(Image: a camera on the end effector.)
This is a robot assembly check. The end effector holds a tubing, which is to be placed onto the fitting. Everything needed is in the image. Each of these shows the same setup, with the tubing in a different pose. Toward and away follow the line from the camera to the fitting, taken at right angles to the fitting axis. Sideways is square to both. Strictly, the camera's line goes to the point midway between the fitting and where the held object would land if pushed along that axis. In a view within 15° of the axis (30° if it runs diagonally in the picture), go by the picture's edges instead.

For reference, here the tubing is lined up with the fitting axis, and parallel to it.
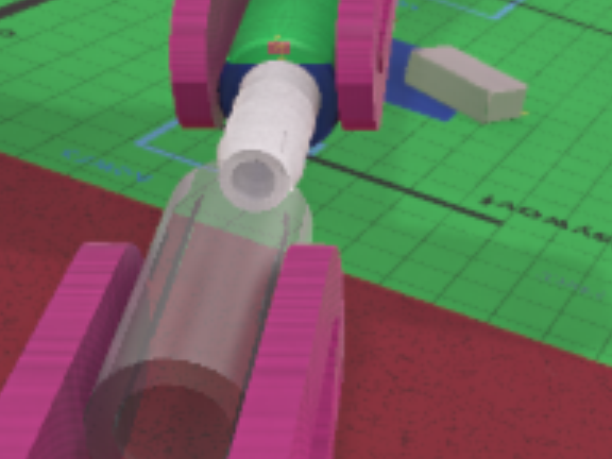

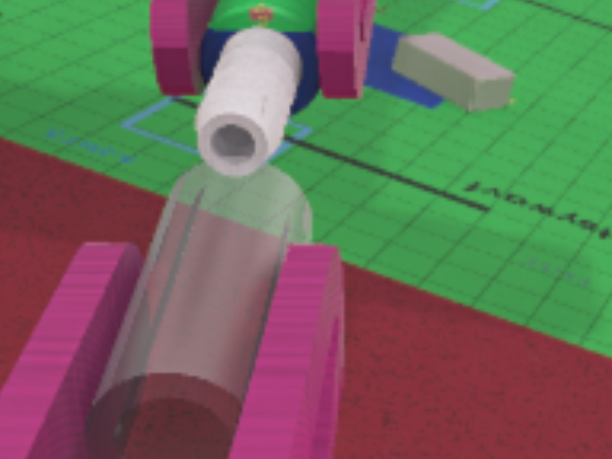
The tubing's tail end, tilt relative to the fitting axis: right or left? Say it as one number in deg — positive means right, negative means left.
1
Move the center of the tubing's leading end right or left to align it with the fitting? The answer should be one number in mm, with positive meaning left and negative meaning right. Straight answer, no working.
3

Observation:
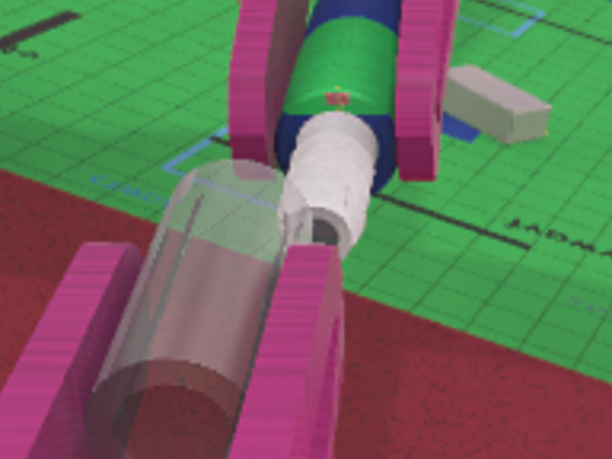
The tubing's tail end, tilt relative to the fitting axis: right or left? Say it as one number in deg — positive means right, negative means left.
0
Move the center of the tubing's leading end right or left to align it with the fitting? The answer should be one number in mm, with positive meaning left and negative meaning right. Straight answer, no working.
-8

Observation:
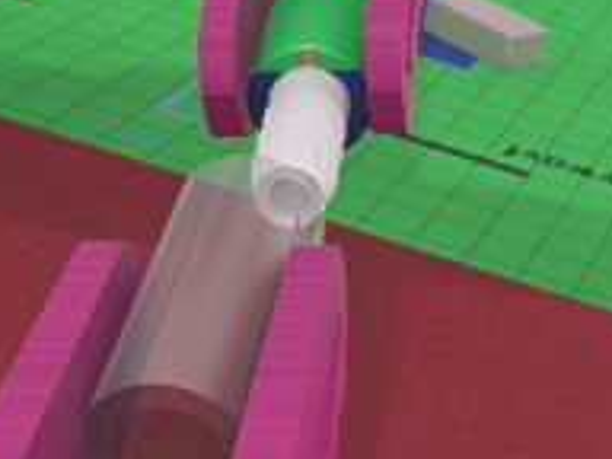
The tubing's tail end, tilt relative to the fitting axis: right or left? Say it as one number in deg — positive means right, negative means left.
-3
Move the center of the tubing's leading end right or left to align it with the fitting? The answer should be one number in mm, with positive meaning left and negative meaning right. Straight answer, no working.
-3
